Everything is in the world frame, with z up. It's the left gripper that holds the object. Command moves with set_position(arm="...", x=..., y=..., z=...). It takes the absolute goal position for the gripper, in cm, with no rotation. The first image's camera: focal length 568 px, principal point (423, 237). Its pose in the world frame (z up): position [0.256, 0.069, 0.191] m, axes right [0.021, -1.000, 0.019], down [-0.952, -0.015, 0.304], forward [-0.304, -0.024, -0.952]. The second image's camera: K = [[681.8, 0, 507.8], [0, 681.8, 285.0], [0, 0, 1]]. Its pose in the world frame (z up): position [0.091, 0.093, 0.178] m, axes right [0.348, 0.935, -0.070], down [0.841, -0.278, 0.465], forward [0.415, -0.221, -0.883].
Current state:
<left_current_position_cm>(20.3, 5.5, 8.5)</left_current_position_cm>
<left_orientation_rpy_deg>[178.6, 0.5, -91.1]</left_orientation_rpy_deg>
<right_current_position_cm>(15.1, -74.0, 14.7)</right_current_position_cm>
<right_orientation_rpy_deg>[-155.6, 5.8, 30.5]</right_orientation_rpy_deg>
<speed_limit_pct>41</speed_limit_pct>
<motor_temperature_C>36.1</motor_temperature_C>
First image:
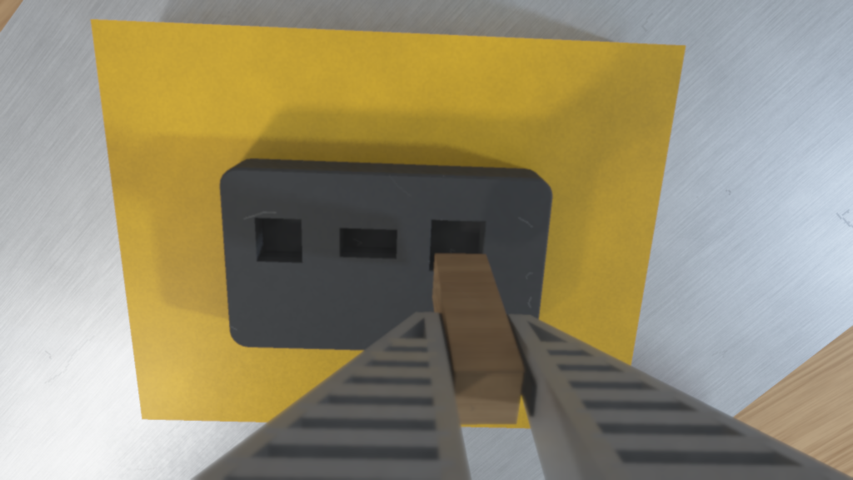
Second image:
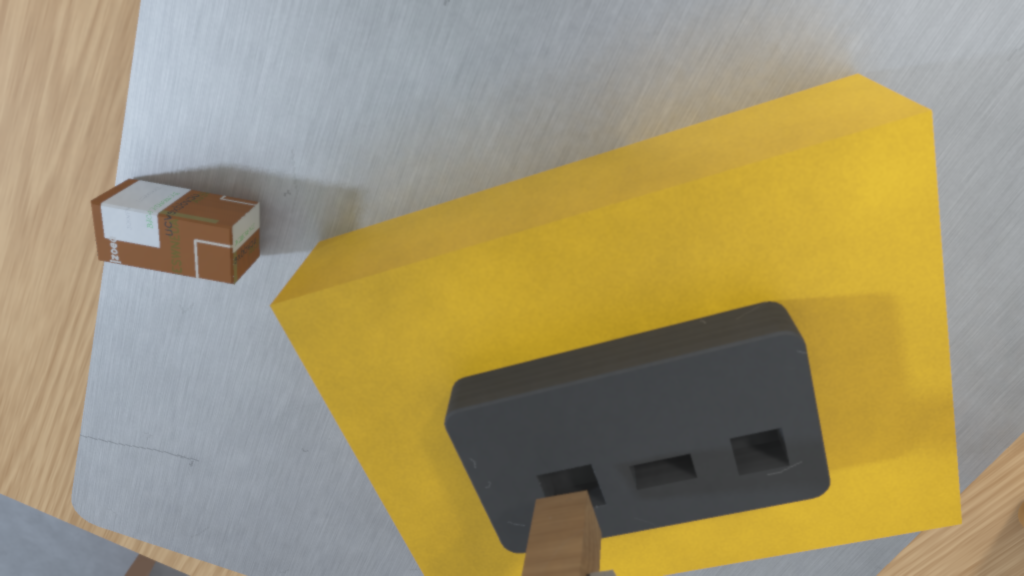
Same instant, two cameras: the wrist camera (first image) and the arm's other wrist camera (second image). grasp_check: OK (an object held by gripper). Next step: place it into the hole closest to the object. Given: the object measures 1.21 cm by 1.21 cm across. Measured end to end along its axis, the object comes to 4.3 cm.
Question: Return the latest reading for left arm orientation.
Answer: [178.6, 0.5, -91.1]
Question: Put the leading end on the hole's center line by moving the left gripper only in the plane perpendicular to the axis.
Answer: set_position(arm="left", x=20.7, y=5.5, z=8.5)
